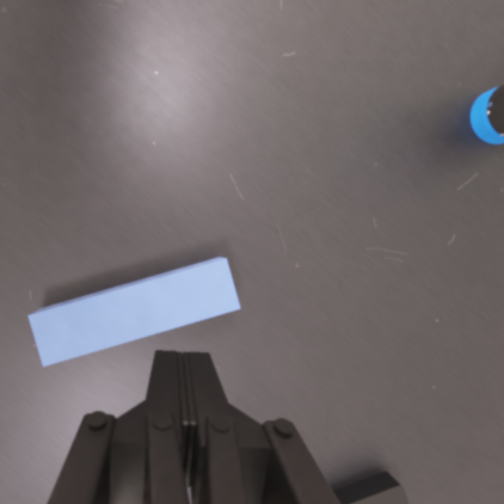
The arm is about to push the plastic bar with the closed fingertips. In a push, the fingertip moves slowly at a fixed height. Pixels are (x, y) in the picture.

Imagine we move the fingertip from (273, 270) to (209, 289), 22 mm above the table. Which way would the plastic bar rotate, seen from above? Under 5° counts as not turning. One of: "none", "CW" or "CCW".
none
